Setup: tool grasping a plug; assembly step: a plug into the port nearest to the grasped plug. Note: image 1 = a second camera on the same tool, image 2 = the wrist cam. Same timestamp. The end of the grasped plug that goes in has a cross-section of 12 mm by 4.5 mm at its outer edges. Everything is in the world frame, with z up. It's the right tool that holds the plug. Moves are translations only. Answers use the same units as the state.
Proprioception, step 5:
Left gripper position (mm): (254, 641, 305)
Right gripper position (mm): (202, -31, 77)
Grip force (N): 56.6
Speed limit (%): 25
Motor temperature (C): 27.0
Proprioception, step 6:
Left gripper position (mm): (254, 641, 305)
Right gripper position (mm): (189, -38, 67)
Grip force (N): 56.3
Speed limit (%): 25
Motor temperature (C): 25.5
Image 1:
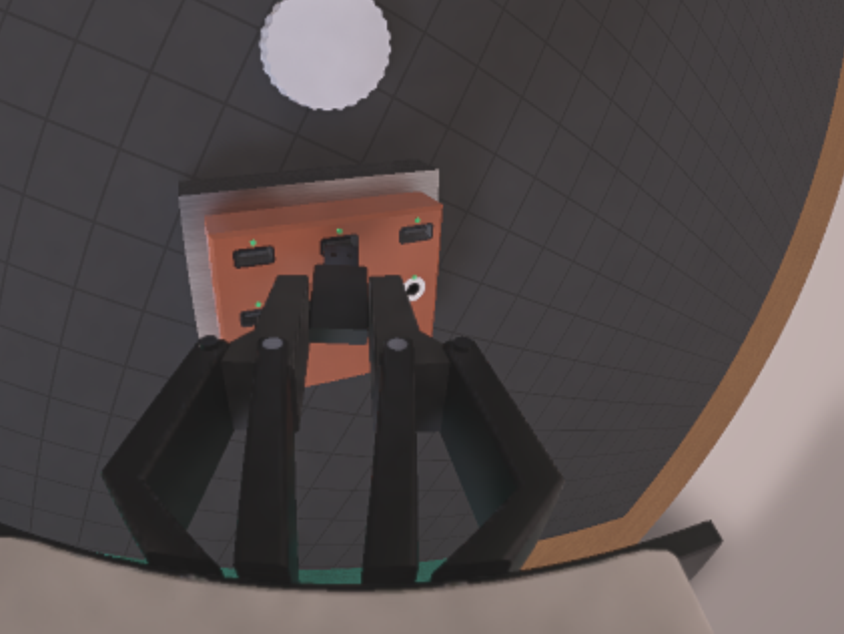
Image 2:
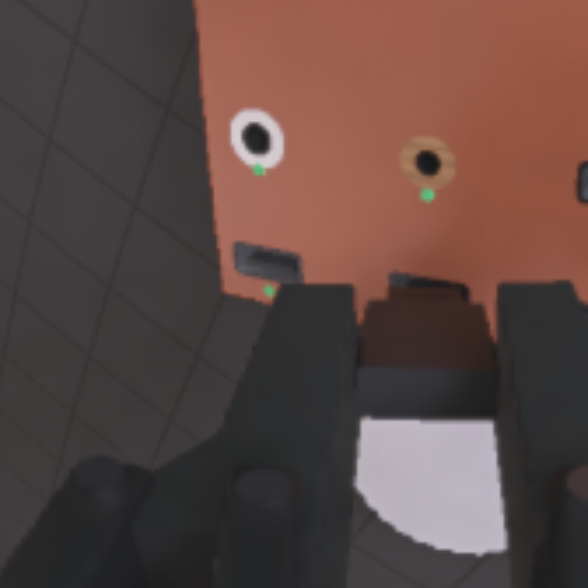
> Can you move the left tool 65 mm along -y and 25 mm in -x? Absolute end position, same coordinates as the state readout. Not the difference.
(229, 576, 305)
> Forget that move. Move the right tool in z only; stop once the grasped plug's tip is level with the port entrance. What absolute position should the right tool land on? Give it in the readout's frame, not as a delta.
(189, -38, 64)
